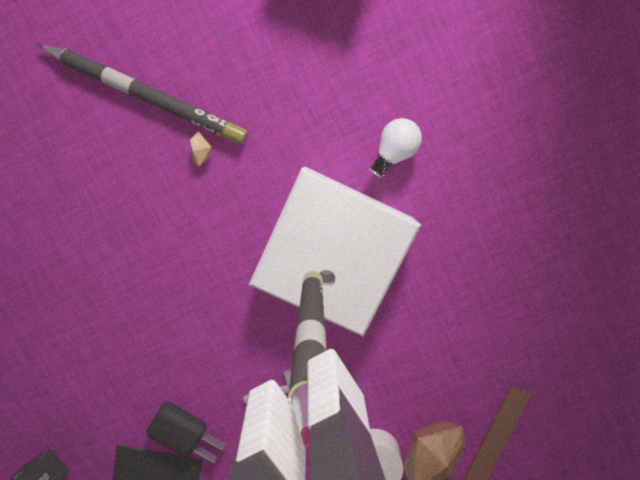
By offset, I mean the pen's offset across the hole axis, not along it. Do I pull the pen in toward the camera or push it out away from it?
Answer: Push it out away from the camera, 11 mm.
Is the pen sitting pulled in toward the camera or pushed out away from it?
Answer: Pulled in toward the camera, 11 mm.
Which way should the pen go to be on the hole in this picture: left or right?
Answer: right
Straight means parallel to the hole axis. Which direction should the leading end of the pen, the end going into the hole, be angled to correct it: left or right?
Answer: right
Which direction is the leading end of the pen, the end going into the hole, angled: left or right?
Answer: left
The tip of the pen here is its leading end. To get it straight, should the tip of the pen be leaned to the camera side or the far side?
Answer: Lean it 2.5° to the camera side.
